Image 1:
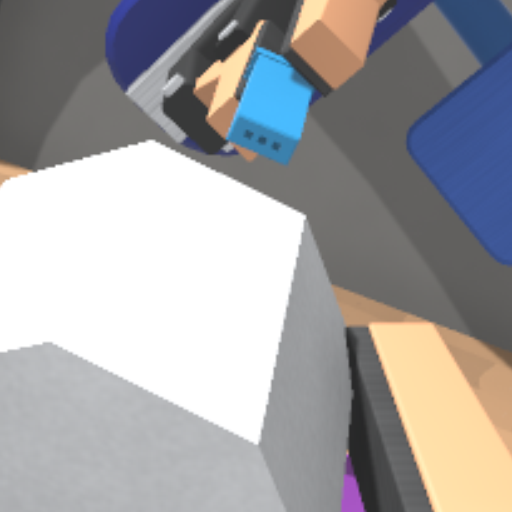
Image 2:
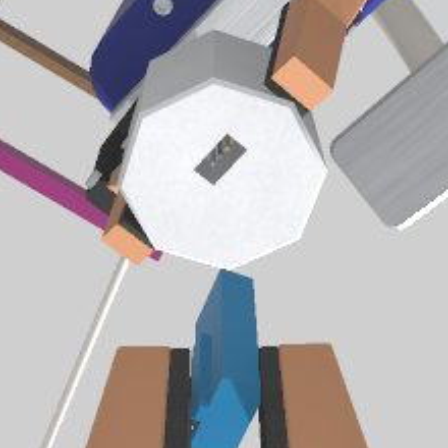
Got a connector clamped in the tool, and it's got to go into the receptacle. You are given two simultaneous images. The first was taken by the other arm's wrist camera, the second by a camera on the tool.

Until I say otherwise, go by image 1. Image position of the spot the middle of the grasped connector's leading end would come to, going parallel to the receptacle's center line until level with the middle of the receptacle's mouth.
(194, 358)

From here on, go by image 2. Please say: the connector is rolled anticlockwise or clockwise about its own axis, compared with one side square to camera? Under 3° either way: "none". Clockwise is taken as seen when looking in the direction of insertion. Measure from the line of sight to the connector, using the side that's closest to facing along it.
clockwise

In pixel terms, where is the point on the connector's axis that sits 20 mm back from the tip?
(225, 394)

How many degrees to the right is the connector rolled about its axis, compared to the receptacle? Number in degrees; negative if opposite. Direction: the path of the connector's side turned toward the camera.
-19

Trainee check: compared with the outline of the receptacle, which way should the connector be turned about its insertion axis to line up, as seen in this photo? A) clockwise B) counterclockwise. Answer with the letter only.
A

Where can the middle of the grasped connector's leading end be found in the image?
(224, 299)

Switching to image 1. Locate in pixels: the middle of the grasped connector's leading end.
(262, 140)

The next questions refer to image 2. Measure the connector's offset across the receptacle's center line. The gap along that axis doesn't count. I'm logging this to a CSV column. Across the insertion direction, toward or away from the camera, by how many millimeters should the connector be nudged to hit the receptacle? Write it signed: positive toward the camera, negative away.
-2

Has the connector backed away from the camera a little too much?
No

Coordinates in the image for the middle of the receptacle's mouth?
(220, 159)

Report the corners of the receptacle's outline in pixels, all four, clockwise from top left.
(227, 133), (247, 149), (213, 185), (193, 169)

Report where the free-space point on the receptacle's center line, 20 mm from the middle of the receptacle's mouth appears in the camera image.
(220, 208)

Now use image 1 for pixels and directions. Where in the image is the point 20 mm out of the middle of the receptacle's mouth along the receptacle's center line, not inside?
(213, 245)

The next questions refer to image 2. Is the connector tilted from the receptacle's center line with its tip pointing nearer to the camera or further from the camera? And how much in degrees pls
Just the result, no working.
0°

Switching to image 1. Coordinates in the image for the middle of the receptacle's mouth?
(179, 348)

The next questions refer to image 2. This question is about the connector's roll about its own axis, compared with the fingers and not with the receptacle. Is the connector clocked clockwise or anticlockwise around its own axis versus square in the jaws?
clockwise

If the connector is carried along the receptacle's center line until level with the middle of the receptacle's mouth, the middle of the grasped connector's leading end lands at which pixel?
(221, 150)

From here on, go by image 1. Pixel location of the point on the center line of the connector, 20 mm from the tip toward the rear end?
(279, 85)
